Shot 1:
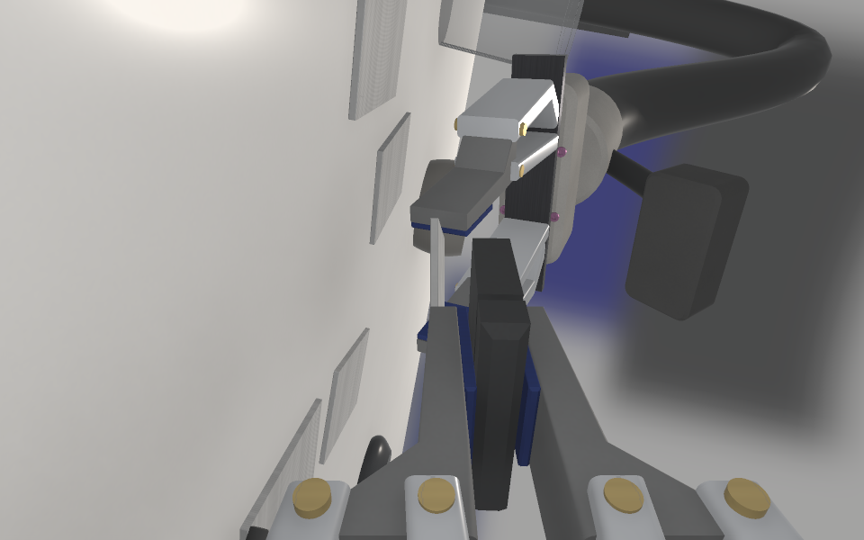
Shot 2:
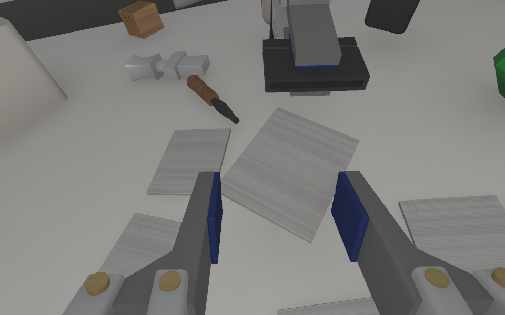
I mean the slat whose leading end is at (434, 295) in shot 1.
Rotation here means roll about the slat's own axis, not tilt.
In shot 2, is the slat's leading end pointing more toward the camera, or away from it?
away
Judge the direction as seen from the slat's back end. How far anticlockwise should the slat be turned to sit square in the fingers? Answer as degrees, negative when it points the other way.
0.3
